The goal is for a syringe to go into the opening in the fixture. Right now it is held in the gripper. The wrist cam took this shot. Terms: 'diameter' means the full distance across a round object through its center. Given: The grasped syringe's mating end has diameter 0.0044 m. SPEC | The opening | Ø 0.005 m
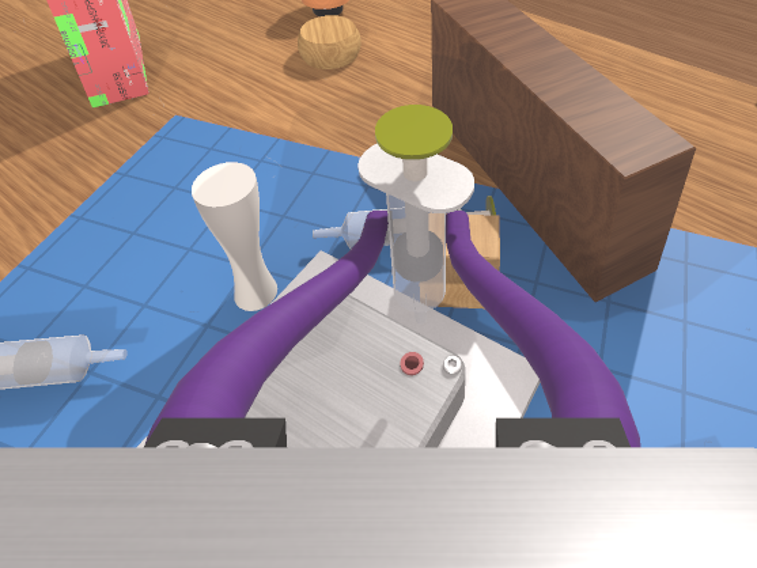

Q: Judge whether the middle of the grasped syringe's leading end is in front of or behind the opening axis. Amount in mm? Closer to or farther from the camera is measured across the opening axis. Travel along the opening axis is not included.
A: Behind, 1.4 mm
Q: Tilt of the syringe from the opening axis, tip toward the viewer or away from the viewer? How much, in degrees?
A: 0°
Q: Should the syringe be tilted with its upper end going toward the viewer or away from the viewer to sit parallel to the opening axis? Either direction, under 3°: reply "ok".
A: ok
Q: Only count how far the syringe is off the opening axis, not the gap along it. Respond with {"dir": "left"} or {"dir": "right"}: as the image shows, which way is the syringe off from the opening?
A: {"dir": "right"}
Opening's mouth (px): [411, 362]
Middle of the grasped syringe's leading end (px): [420, 319]
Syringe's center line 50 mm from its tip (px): [416, 213]
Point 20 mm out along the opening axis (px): [410, 329]
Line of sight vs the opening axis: 30°
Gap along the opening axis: 22.8 mm
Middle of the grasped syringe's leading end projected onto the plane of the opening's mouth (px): [422, 357]
